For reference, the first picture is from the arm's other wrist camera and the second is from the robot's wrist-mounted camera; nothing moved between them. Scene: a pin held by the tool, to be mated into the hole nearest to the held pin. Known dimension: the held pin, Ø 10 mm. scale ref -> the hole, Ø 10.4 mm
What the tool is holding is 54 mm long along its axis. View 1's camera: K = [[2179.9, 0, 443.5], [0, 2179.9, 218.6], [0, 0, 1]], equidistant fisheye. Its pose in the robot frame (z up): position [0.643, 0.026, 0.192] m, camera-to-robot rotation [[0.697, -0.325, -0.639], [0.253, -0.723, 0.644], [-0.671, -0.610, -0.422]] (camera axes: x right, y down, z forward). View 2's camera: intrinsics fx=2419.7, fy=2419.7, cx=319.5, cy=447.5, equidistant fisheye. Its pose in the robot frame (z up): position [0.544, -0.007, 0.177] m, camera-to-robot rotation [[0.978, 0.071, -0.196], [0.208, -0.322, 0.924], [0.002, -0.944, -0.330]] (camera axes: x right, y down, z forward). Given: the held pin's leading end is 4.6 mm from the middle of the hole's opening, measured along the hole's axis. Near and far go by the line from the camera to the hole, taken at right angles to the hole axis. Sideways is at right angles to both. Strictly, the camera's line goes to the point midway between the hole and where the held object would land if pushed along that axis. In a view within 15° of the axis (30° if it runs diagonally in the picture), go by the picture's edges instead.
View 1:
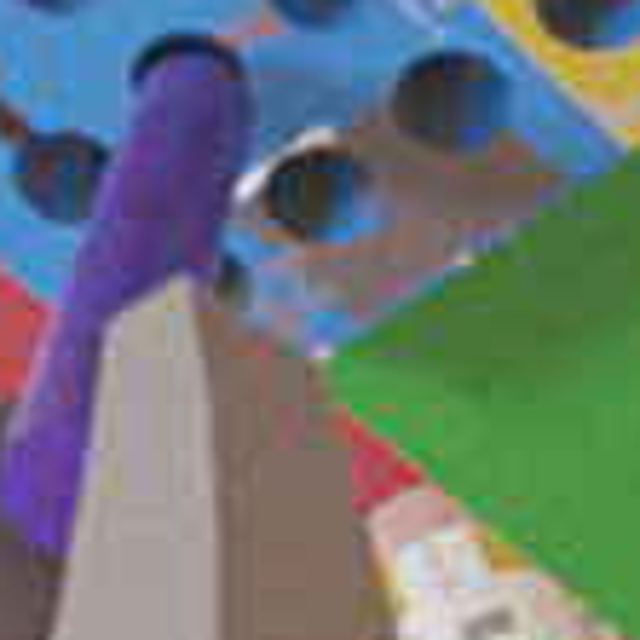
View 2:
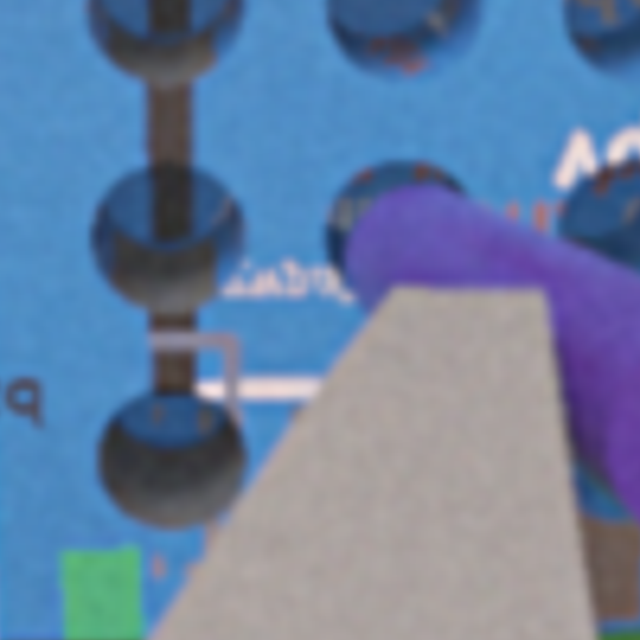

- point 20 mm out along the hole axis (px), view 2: (434, 319)
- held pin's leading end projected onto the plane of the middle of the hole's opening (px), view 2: (414, 244)
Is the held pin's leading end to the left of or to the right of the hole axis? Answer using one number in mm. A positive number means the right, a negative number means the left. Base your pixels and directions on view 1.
1
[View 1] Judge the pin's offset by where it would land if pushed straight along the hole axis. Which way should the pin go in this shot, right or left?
It should go left.
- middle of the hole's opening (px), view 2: (402, 235)
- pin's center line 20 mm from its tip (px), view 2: (505, 311)
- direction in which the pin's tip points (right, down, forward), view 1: [0.03, -0.46, 0.89]
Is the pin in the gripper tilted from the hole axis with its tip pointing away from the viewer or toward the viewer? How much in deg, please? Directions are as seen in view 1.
10.1° away
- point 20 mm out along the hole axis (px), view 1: (152, 231)
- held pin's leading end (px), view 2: (421, 261)
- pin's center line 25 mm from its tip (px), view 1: (148, 261)
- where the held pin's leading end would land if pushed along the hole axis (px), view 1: (203, 82)
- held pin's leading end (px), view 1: (195, 113)
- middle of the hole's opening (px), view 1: (191, 83)
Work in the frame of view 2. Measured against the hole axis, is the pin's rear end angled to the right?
yes
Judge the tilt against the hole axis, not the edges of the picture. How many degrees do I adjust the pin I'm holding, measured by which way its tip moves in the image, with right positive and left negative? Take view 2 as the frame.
9.7°
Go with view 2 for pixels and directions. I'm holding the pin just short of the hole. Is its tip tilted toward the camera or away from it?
Away from the camera.
